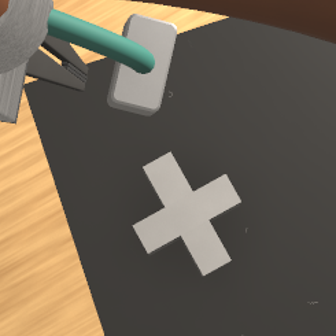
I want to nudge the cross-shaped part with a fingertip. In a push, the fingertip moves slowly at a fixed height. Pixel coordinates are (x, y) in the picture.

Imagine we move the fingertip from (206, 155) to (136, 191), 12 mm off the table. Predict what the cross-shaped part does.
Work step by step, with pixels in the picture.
In the picture, it goes mostly left.
The center of mass is at (186, 215).
The push's line passes above the center of mass.
Pushing left, above the center of mass, turns it counterclockwise.
Answer: It slides, and turns counterclockwise by about 45° (seen from above).
